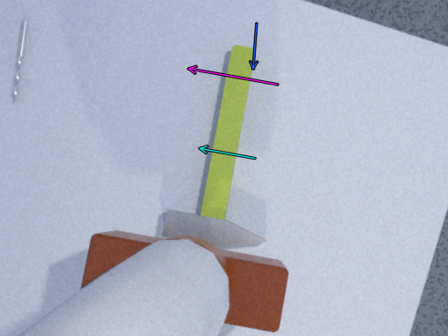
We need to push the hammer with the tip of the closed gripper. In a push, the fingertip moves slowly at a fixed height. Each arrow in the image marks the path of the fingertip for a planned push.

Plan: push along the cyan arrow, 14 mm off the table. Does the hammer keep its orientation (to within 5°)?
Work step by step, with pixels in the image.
The push goes from (255, 158) to (199, 148).
In the image, it goes mostly left.
The center of mass is at (209, 219).
The push's line passes above the center of mass.
Pushing left, above the center of mass, turns it counterclockwise.
Answer: No
